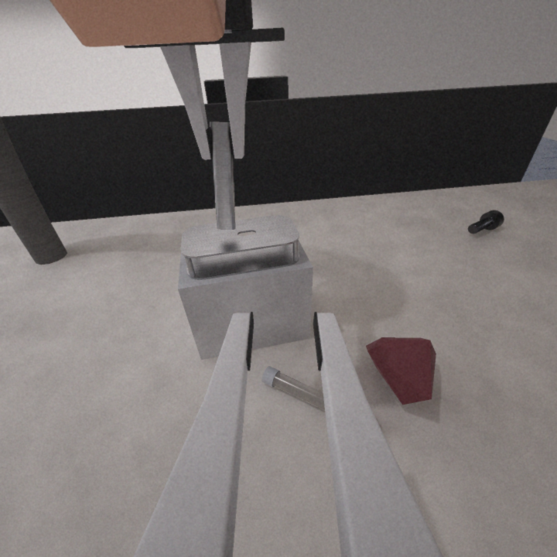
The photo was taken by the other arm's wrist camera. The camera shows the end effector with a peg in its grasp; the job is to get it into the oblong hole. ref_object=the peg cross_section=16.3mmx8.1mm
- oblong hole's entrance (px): (246, 233)
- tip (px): (226, 228)
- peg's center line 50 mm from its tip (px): (223, 167)
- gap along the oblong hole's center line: 8.9 mm
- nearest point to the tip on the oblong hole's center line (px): (245, 224)
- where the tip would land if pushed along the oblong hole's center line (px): (227, 237)
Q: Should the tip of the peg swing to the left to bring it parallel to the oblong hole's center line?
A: no
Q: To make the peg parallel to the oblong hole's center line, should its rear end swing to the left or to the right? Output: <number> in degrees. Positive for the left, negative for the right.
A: +5.9
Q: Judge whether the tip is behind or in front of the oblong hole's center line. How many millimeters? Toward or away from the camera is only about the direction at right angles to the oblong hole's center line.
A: in front, 3.6 mm
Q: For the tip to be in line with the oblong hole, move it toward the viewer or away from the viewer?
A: away
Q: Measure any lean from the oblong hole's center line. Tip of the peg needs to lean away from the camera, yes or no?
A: Yes
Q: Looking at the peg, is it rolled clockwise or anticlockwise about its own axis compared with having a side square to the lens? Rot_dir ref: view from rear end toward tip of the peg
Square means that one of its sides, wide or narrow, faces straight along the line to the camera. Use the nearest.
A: clockwise
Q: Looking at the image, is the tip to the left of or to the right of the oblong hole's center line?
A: left
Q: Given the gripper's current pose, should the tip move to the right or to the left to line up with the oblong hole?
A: right
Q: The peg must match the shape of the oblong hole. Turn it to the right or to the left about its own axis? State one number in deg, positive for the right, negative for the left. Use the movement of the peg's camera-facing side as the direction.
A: +14.1
